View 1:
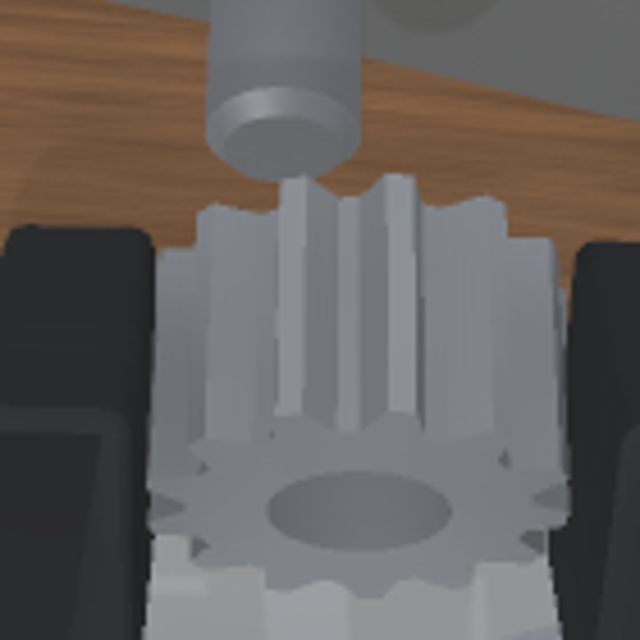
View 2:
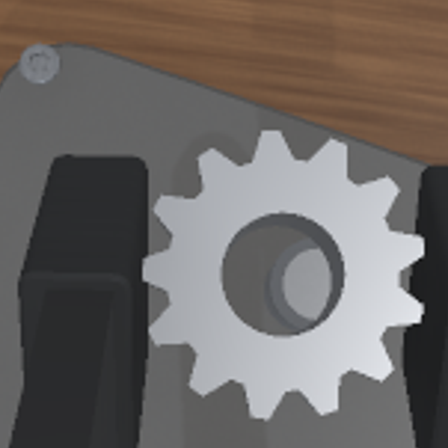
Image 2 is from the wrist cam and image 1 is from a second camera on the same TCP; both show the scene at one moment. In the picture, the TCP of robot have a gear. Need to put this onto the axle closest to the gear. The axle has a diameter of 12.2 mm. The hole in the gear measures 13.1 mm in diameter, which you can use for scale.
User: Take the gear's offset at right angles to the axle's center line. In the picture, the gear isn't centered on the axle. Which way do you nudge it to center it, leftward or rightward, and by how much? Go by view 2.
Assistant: Rightward, 6 mm
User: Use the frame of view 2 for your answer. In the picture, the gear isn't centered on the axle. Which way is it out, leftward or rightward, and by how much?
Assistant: Leftward, 6 mm
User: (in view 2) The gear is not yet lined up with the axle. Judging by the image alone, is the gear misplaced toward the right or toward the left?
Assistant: Toward the left
